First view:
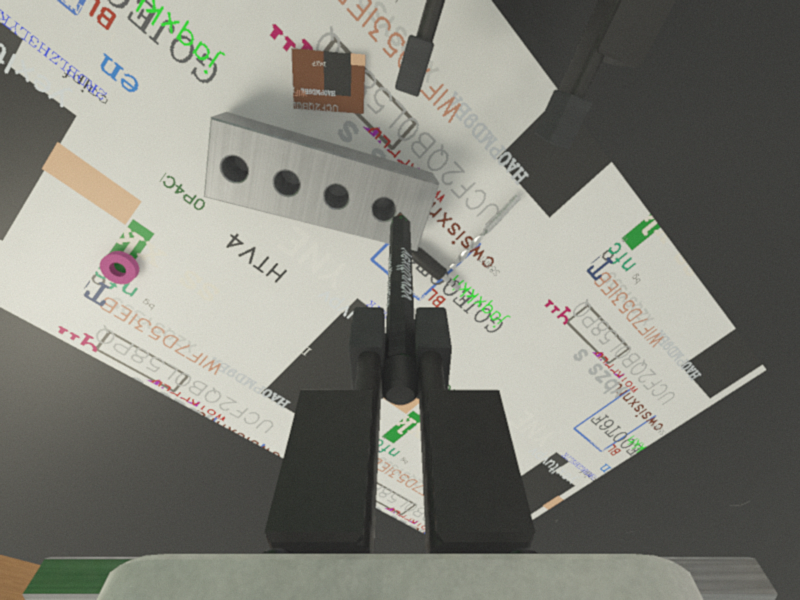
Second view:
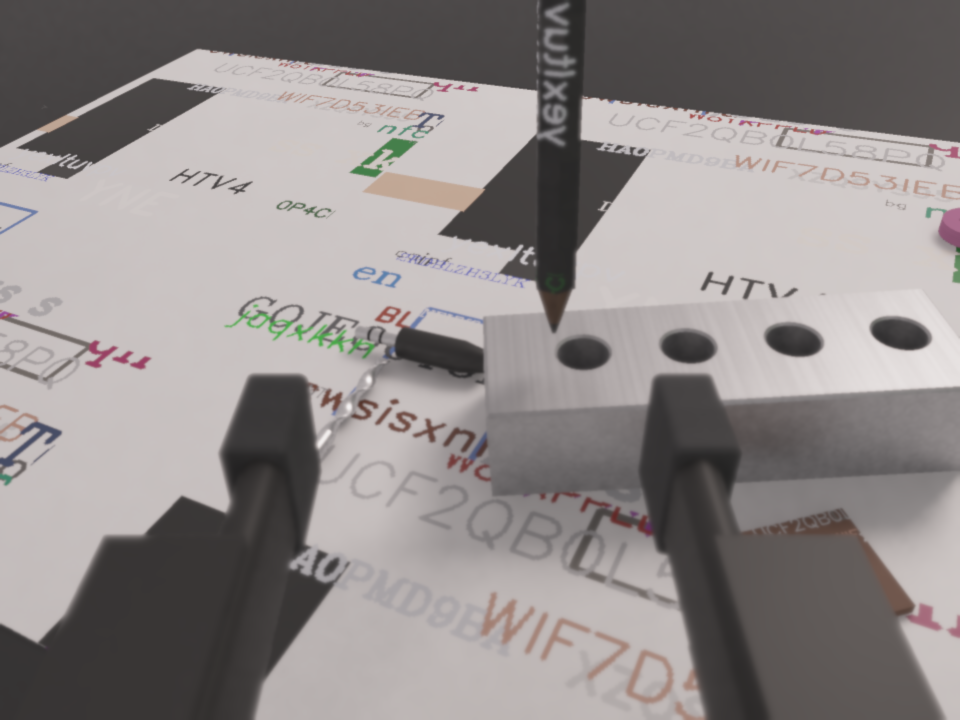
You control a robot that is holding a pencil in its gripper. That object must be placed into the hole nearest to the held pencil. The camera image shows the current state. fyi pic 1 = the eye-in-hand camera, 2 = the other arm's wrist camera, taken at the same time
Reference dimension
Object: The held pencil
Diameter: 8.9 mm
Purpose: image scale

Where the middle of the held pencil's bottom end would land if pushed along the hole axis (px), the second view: [554, 361]
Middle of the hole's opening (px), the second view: [583, 351]

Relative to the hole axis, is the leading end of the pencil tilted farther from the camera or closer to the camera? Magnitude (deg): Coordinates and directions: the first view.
Closer, 6°

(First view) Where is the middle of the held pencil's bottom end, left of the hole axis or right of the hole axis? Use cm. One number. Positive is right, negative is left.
+0.69
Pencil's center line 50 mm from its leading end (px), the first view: [400, 271]
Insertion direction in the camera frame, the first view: [-0.08, -0.48, 0.87]
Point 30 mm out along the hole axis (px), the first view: [387, 231]
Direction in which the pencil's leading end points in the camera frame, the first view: [0.00, -0.58, 0.81]
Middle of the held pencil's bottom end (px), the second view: [553, 332]
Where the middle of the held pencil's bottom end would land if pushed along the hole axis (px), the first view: [398, 208]
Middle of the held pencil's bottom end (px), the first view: [400, 212]
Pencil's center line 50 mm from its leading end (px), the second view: [559, 85]
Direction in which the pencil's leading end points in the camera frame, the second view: [0.03, 0.85, 0.52]
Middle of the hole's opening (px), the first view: [384, 209]

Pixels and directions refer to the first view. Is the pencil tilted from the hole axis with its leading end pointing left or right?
Right

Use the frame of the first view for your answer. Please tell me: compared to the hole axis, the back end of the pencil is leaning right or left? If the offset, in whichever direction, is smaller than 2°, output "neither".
Left

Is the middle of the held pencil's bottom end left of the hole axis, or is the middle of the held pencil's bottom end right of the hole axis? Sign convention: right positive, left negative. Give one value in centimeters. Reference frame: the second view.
-0.61

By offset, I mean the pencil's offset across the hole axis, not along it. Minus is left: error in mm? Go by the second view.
-6.1 mm

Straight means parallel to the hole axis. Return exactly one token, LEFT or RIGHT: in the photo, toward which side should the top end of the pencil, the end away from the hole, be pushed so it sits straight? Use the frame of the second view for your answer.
LEFT

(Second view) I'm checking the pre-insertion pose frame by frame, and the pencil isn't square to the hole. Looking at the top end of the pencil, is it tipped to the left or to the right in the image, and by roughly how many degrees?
To the right, about 2°
